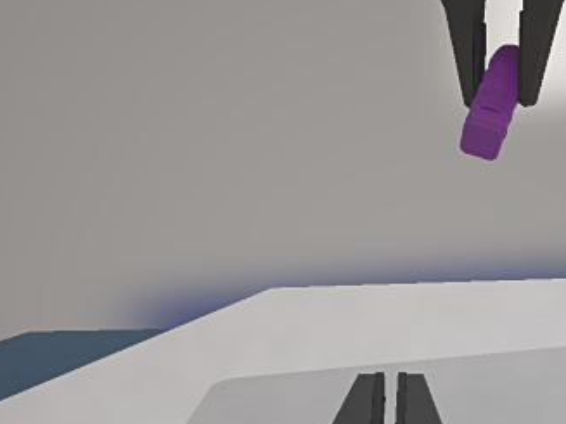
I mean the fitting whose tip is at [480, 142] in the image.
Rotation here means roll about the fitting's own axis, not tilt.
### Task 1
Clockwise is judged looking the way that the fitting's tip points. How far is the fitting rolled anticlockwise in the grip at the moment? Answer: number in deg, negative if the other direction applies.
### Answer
26
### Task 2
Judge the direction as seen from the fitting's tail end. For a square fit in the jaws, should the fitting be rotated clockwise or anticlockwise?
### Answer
clockwise
